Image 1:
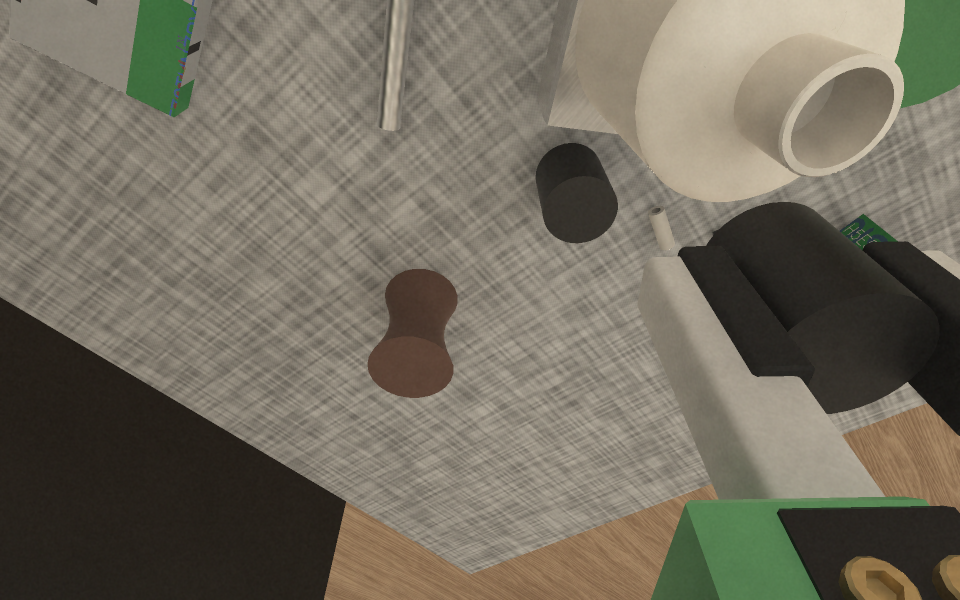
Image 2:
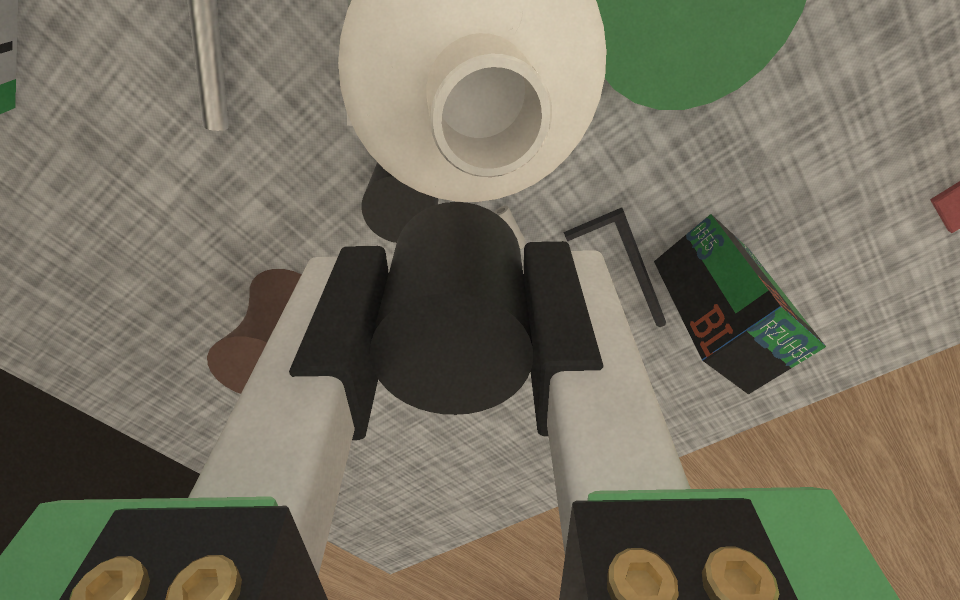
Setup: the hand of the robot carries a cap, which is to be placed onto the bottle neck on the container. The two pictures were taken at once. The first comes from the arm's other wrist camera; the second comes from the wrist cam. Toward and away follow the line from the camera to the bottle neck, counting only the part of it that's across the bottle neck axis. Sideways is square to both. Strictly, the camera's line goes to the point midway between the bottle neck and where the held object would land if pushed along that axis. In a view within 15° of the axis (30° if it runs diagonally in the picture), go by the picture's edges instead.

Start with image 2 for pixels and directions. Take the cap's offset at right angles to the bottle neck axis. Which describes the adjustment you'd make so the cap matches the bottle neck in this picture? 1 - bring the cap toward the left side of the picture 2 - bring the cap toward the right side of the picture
2

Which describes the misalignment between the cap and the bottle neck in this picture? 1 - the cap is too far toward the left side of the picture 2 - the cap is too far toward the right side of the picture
1
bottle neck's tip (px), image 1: [841, 120]

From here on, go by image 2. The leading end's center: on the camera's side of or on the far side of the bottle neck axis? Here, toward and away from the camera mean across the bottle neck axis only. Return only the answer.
far side

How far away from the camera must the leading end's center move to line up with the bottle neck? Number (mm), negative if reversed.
-26
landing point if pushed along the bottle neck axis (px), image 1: [754, 250]
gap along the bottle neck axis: 3 mm
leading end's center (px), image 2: [458, 258]

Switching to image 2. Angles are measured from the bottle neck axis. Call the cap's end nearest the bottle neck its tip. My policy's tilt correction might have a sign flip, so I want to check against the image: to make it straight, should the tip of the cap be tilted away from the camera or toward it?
The tip should be tilted toward the camera.

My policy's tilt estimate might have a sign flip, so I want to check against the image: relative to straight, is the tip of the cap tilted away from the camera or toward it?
The tip is tilted away from the camera.
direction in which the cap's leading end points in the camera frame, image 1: [0.00, -0.59, 0.81]
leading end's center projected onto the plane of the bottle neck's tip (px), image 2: [456, 250]
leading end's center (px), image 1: [761, 258]

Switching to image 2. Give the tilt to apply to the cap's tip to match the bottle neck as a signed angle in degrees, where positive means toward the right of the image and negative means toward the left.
-6.4°
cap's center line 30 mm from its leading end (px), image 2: [452, 353]
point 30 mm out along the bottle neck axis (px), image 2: [523, 195]
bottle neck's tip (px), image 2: [492, 120]
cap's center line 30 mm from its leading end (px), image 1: [842, 353]
